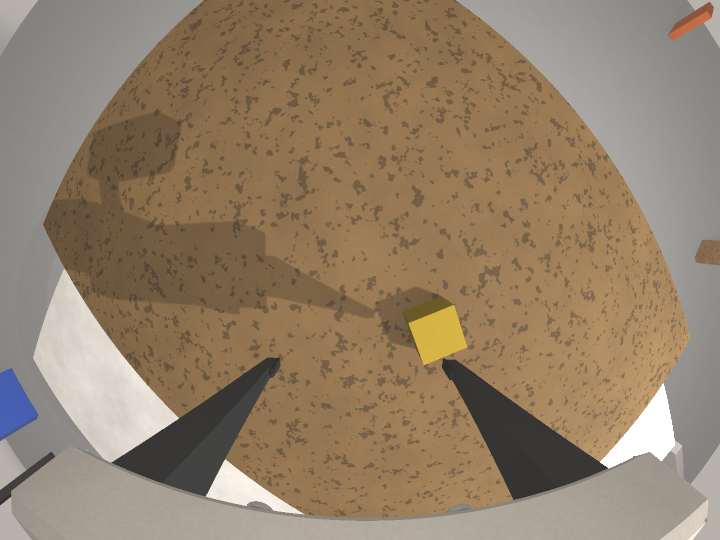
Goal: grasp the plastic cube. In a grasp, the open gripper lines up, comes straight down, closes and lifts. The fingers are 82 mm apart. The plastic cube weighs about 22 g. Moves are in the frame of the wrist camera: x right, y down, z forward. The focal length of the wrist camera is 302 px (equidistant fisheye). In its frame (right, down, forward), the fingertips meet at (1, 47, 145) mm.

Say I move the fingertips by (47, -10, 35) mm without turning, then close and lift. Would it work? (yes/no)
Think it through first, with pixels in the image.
Open fingertips: (370, 330) and (496, 327)
Their height above the table: 21 mm
Way in: clear.
The fingers overlap it by 8 mm from their tips.
Width at the pads: 32 mm
Once gripped, the pads press on it about 20° from head-on.
Weight: about 22 g
Center of mass: (433, 328), 2 mm horizontally from the middle of where it's gripped
The pads can hold that.
Answer: yes

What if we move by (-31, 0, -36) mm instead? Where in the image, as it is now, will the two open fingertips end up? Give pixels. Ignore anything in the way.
(192, 379) and (387, 393)

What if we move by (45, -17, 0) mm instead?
(368, 330) and (521, 326)

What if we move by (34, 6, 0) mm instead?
(346, 375) and (500, 369)
